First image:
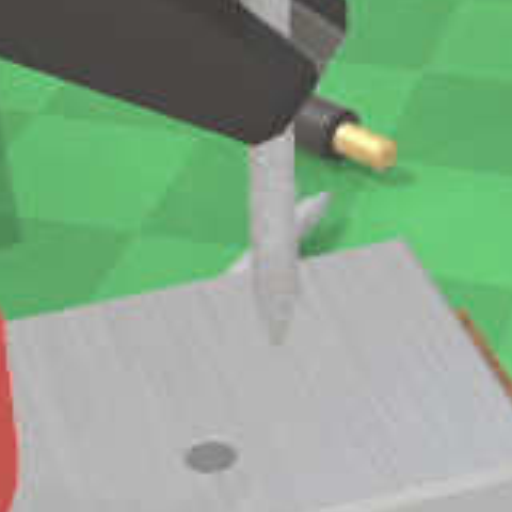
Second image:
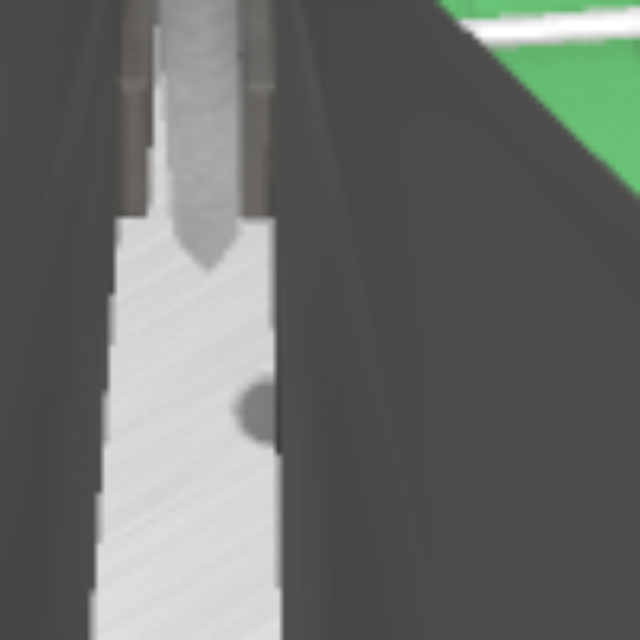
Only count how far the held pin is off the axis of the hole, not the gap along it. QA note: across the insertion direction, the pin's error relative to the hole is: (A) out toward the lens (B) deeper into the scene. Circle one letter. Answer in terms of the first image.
B
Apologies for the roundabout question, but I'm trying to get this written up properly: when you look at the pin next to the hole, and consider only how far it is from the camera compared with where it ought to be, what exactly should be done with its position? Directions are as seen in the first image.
Move it closer to the camera
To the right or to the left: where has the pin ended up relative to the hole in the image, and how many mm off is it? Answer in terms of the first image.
To the right, 7.3 mm
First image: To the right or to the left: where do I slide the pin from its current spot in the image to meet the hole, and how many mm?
To the left, 7.3 mm
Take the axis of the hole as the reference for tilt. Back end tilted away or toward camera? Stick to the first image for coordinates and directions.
away
